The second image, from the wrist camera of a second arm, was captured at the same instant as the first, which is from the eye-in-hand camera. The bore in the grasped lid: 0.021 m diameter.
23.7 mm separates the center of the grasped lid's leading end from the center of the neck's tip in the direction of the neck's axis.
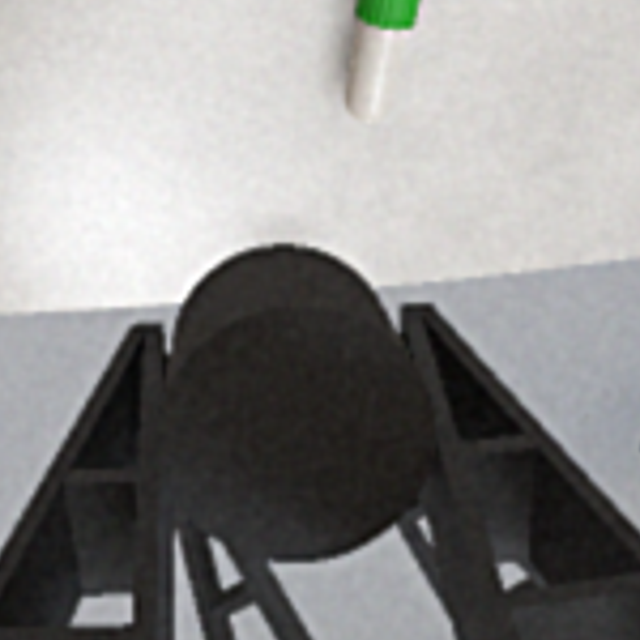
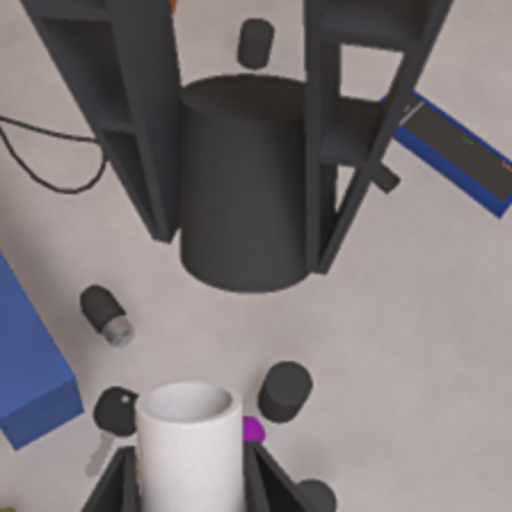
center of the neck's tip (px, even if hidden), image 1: [257, 459]
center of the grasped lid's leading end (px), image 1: [282, 351]
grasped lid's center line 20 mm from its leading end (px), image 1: [291, 403]
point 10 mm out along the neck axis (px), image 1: [246, 466]
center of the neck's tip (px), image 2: [188, 400]
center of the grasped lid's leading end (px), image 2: [247, 256]
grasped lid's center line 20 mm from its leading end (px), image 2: [252, 156]
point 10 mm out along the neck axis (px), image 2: [187, 348]
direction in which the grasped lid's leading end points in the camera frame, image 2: [-0.02, 0.86, 0.51]
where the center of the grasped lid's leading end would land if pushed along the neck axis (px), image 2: [248, 375]
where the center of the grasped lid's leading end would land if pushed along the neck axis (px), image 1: [301, 351]

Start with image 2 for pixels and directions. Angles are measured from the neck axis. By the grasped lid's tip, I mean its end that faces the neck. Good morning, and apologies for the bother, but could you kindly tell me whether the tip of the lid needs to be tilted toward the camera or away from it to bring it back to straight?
Toward

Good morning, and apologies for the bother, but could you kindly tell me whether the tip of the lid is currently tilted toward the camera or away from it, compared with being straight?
Away

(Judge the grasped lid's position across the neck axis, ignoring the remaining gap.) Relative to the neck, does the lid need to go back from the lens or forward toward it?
Forward toward the lens, 11.0 mm.

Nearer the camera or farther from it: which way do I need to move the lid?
Nearer the camera.

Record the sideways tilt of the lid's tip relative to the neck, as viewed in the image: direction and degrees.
Left, 2°

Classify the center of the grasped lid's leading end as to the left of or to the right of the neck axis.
right

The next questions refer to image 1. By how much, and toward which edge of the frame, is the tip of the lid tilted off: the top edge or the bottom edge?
15° toward the top edge

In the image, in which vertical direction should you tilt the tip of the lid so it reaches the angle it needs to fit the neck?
Down
